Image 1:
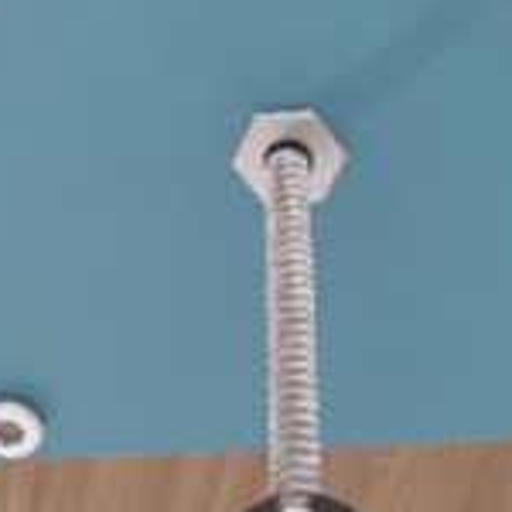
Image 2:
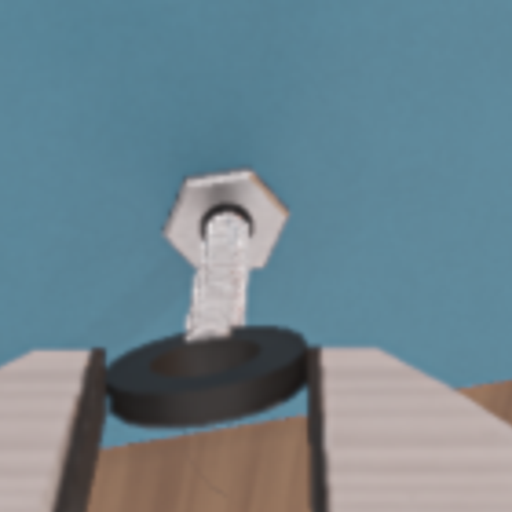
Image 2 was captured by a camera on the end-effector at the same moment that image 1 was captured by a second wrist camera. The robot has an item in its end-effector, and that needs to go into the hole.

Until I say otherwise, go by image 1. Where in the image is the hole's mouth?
[288, 161]
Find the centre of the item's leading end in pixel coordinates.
[287, 162]
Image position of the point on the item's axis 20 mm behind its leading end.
[291, 353]
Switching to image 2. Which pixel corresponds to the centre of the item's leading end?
[227, 234]
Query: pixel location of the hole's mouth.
[226, 227]
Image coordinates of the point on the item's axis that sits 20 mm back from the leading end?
[219, 295]
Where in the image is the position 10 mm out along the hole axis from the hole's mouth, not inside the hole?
[233, 289]
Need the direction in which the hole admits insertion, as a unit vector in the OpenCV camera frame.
[-0.10, -0.36, 0.93]
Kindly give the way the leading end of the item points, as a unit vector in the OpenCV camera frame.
[-0.01, -0.05, 1.00]
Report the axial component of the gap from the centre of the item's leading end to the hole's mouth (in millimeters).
1
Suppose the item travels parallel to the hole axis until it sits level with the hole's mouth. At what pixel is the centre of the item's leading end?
[227, 230]
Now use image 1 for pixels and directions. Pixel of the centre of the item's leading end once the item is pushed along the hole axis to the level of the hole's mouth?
[287, 158]
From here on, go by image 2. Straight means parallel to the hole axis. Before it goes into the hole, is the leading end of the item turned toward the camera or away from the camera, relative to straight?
away
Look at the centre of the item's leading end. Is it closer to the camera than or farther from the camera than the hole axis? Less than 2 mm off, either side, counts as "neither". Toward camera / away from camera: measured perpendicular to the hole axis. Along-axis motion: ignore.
neither
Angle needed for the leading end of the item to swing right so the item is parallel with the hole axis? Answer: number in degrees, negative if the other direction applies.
-3
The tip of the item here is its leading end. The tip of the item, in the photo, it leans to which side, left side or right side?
right
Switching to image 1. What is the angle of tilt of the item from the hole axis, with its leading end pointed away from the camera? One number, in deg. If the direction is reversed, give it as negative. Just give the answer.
-18
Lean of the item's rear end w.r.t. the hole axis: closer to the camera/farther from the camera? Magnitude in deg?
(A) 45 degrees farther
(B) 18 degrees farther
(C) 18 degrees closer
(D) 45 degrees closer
B
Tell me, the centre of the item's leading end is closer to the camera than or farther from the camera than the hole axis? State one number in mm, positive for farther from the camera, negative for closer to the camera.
0
